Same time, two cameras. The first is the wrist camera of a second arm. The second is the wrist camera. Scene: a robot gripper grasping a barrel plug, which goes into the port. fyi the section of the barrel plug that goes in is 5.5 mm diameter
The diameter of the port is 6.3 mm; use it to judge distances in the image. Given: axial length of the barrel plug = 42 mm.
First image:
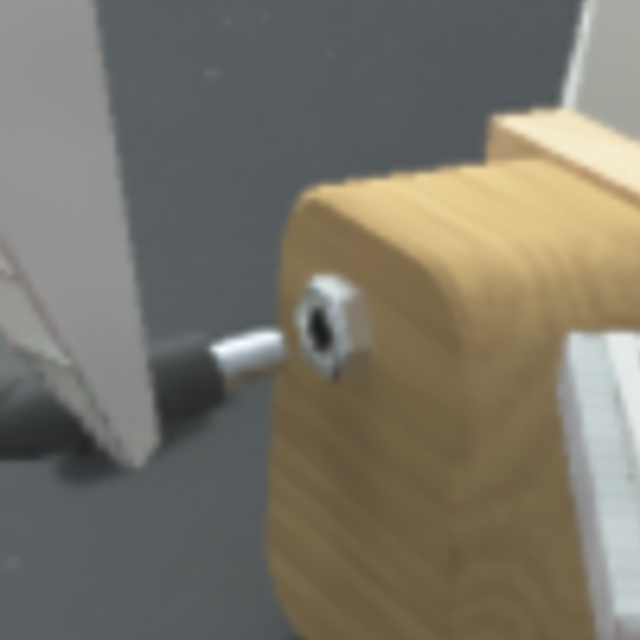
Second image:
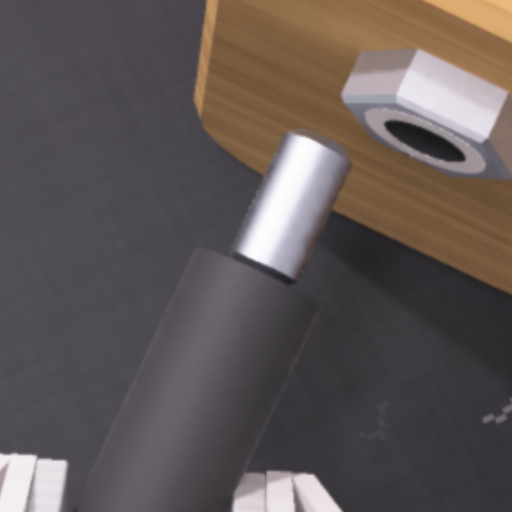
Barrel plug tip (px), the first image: x=281, y=350
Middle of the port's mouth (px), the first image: x=320, y=331
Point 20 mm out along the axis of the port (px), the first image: x=177, y=356
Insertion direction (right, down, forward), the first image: [0.87, -0.15, 0.48]
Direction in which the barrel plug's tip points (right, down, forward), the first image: [0.87, -0.23, 0.44]
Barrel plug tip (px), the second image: x=322, y=139
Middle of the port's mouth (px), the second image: x=424, y=141
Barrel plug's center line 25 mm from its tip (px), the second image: x=177, y=450
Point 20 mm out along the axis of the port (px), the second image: x=305, y=398
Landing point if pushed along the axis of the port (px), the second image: x=332, y=118
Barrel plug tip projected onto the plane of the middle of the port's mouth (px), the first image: x=293, y=348

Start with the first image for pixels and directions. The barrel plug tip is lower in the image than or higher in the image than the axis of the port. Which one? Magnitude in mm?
Lower, 1.5 mm

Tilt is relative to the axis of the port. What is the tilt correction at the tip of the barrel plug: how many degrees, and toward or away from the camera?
2° away from the camera

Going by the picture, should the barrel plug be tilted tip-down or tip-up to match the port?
tip-down

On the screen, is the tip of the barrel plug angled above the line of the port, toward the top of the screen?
Yes

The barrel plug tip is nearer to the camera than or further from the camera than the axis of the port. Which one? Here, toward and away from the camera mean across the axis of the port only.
Further

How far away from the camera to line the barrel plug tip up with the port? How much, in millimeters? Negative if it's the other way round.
-8.1

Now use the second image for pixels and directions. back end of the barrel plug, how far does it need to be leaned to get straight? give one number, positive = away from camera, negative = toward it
-5°

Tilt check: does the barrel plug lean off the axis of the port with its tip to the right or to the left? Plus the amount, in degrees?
0°

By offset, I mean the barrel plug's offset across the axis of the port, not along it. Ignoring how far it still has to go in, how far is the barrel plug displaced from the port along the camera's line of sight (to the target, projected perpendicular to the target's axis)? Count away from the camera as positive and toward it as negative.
+4.8 mm

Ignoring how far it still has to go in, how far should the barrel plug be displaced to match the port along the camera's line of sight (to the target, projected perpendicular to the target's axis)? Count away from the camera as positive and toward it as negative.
-4.8 mm
